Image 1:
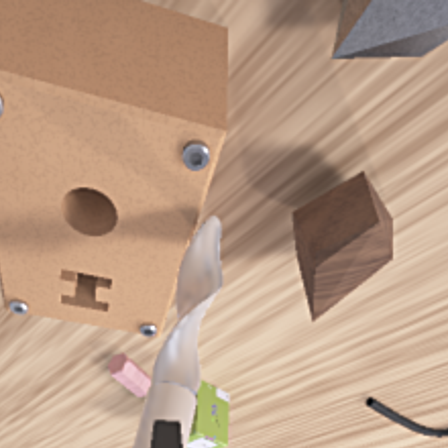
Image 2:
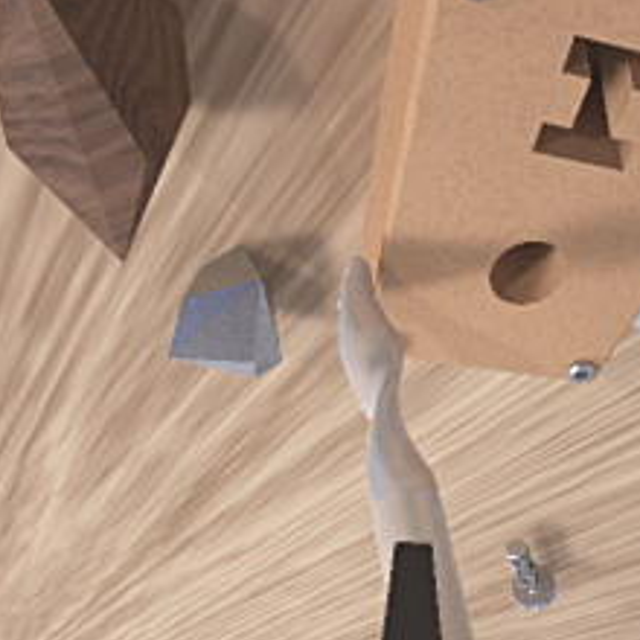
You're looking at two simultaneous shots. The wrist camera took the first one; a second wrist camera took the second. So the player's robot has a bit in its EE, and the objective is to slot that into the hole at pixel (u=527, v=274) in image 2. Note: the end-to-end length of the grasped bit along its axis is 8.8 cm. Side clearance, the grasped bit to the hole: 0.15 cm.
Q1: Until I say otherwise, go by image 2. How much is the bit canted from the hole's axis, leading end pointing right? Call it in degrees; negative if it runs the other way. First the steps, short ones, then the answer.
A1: Leading end at (358, 283)
50 mm back along its center line: (408, 512)
If it were straight, that would be at (358, 519)
The difference has a component of 50.0 px right
At about 6.01 px/mm, that's 50.0 / 6.01 = 8.3 mm
Its rear end leans asin(8.3 / 50) = 10° that way, so its leading end points left
Answer: -10
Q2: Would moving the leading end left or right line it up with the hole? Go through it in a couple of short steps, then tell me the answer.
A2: Leading end at (358, 283), hole at (527, 274)
Gap along the axis ≈ 3.4 mm
Pushed straight in, it lands at (358, 269)
Its miss has a component of 168.1 px left
Scale that way ≈ 5.2 px/mm
Offset = 168.1 / 5.2 = 32.3 mm
Answer: right
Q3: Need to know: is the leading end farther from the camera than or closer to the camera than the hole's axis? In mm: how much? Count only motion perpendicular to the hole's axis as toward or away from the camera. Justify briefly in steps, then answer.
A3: Image 2: leading end at (358, 283), hole at (527, 274)
Image 1: leading end at (211, 234), hole at (89, 213)
Let g be the gap along the axis, d the offset away from image 2's camera, and s the offset to the right in image 2
s ≈ -32.3 mm
In image 2 it looks -4.5 mm out along the axis: 0.69 g + 0.71 d + 0.11 s = -4.5
In image 1 it looks -2.8 mm out along the axis: 0.68 g - 0.69 d + 0.25 s = -2.8
Solving: g = 3.2 mm, d = -4.5 mm
Answer: 4.5 mm closer
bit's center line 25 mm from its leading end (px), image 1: (192, 311)
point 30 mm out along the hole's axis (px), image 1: (77, 307)
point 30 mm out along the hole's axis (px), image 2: (540, 404)
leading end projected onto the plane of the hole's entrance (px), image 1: (211, 224)
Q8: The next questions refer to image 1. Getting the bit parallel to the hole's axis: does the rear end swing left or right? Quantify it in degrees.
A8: 9 deg right
